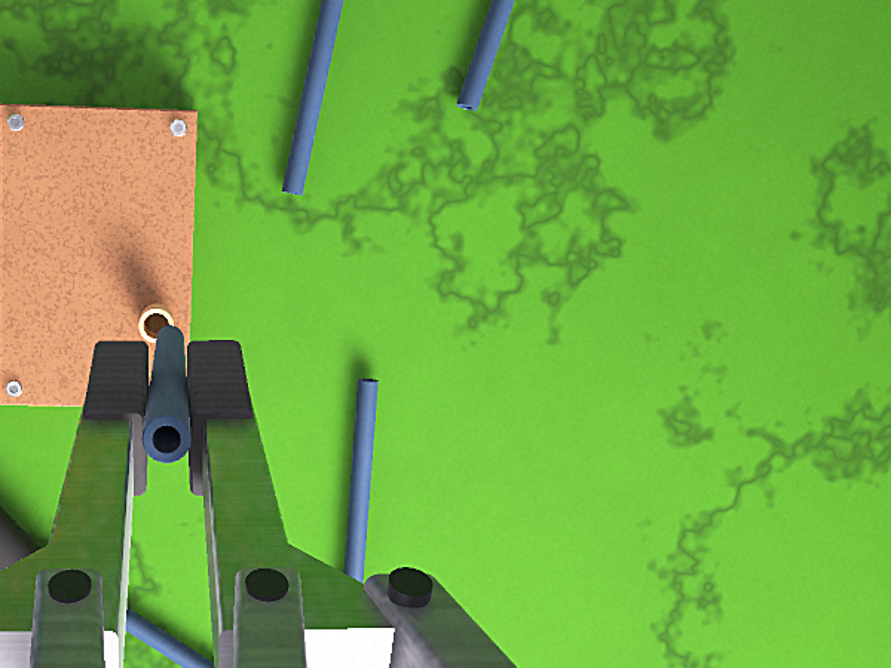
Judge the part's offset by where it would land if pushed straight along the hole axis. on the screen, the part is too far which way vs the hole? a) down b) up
b
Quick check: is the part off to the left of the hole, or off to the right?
It's off to the right.
